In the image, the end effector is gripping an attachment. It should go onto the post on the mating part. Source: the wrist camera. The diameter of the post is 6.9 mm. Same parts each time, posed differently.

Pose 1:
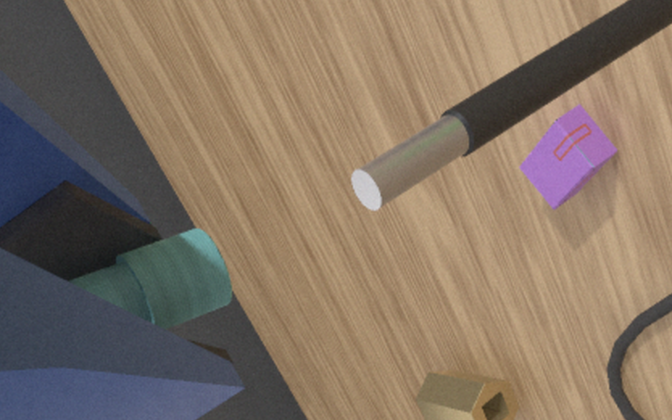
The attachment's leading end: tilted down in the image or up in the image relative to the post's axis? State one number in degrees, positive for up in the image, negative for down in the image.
-10

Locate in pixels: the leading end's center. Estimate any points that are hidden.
[213, 266]

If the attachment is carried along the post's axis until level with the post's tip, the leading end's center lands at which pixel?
[365, 172]

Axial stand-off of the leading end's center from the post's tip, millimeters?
28.9 mm

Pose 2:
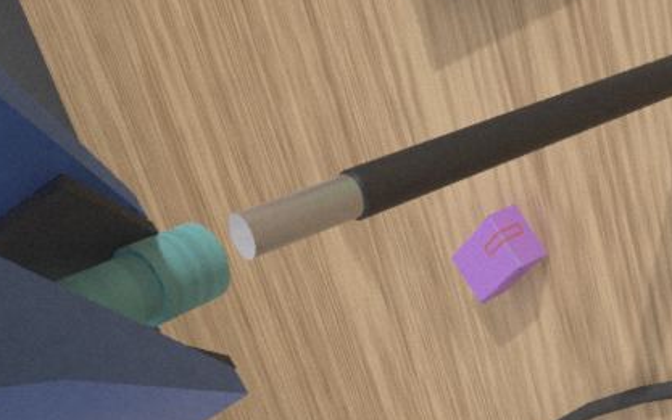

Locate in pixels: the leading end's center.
[203, 260]

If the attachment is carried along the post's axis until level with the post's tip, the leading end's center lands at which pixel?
[238, 247]

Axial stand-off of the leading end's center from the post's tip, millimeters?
5.8 mm

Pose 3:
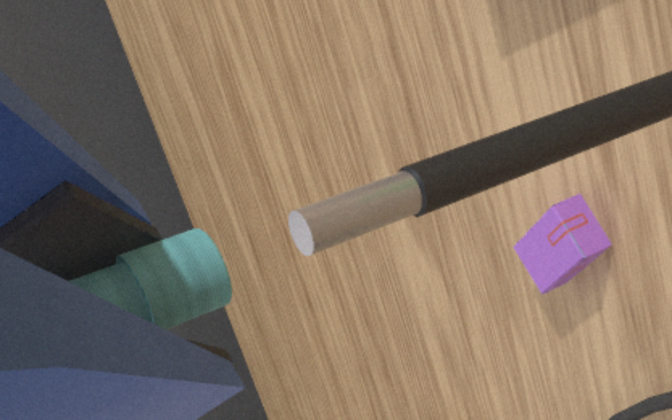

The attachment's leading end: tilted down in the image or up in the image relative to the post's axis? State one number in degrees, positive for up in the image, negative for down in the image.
0

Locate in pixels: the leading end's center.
[213, 266]

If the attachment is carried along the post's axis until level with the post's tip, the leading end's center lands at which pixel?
[300, 233]

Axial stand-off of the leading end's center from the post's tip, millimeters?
14.3 mm

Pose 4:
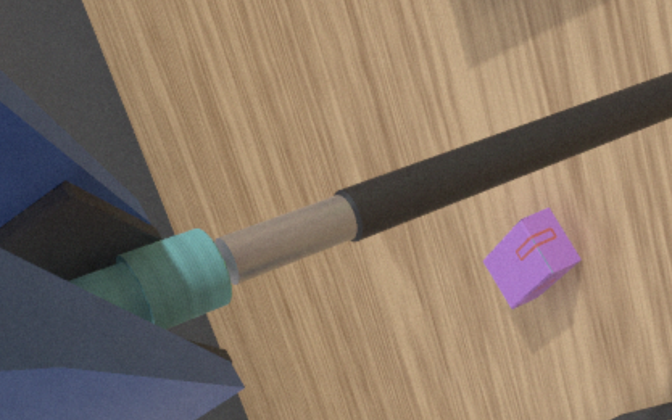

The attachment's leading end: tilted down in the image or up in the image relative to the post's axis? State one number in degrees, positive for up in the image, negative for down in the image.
0

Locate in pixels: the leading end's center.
[213, 266]

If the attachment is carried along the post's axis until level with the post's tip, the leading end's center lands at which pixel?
[226, 261]

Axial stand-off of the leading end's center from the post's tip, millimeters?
2.1 mm

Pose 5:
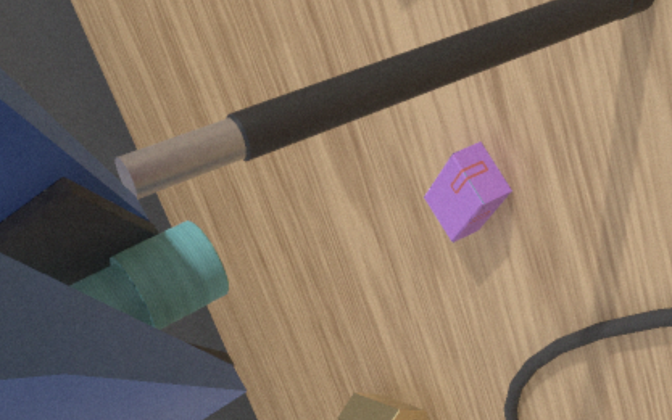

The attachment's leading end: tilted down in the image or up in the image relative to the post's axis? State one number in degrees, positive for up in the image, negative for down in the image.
3

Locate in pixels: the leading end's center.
[208, 257]

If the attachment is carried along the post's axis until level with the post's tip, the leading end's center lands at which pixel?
[211, 256]

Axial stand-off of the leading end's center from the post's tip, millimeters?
0.5 mm

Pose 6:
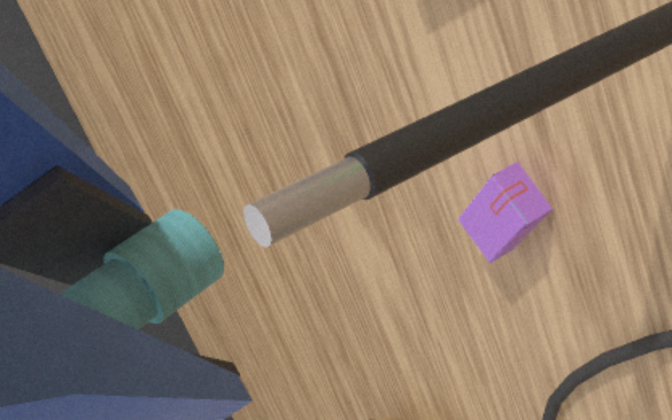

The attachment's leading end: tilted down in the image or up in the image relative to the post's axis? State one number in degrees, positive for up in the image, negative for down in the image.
8

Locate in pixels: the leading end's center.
[197, 244]

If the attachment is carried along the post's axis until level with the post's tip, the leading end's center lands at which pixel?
[264, 211]

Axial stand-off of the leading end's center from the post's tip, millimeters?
11.7 mm

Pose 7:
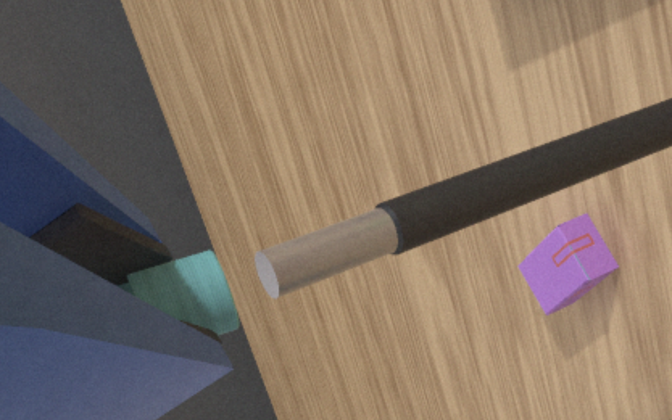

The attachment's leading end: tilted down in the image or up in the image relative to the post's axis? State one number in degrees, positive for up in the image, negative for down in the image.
-3

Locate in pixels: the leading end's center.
[225, 289]

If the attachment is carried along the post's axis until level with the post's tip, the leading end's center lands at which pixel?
[266, 274]

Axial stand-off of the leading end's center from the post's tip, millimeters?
6.3 mm

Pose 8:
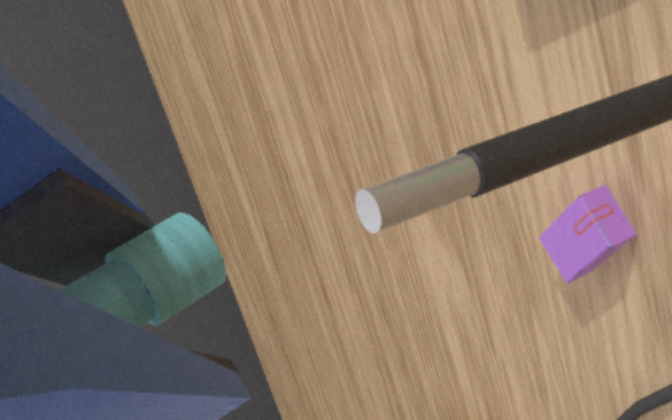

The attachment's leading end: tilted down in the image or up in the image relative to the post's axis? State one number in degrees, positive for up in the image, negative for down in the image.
10

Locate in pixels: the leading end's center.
[201, 248]

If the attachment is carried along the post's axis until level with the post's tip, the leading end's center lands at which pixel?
[358, 191]

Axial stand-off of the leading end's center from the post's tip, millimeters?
26.8 mm
